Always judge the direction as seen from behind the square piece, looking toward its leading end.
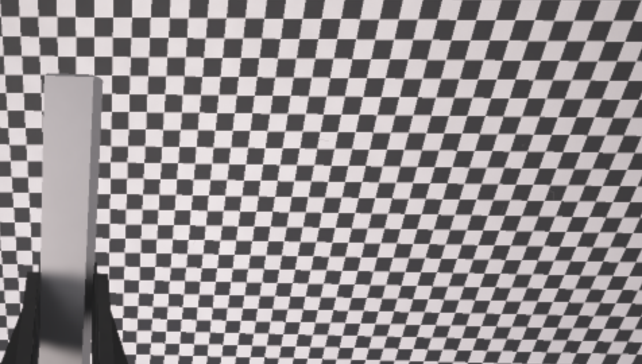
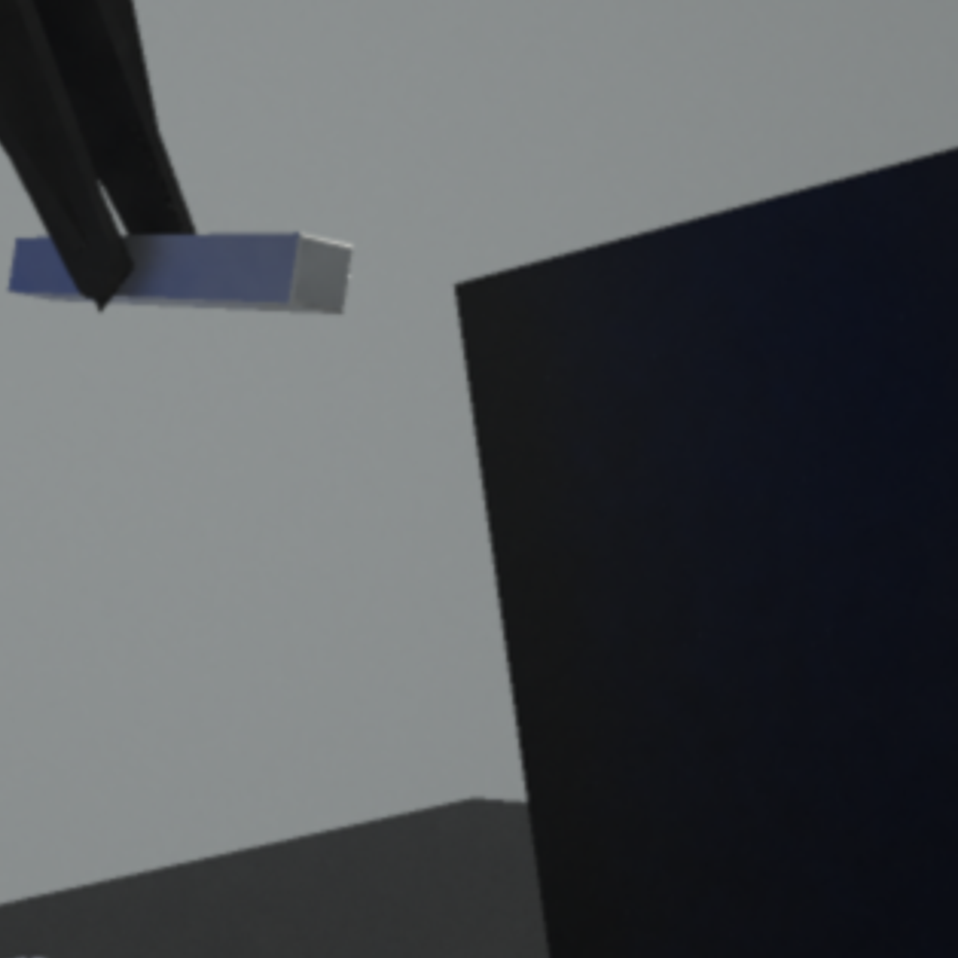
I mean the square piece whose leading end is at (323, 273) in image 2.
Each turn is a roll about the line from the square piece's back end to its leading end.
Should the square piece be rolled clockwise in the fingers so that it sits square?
yes
